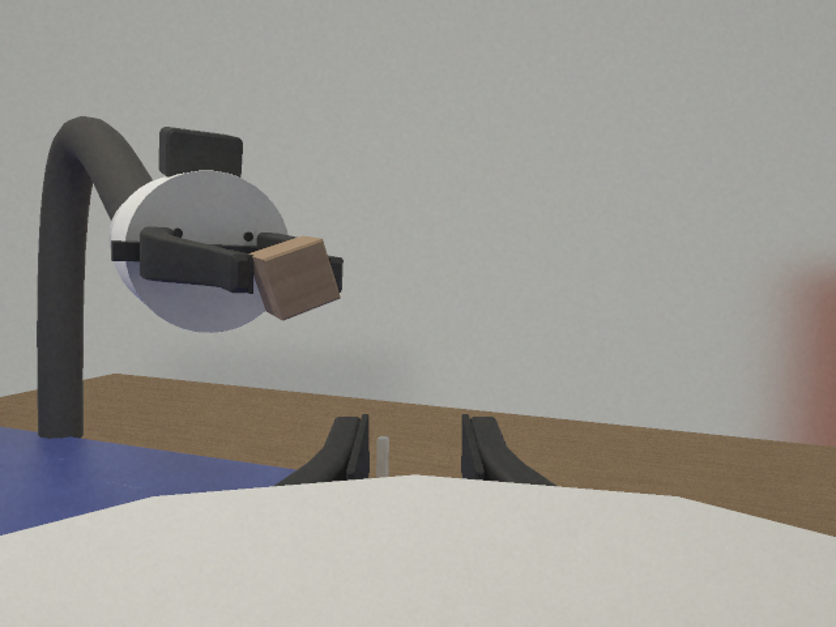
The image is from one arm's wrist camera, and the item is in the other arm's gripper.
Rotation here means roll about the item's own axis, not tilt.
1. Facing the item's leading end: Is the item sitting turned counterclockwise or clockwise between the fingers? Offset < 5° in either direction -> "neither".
counterclockwise

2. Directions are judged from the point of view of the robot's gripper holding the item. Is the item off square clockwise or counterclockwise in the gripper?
clockwise

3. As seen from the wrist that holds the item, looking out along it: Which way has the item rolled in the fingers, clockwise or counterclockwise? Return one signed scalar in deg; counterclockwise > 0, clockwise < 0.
-20.6
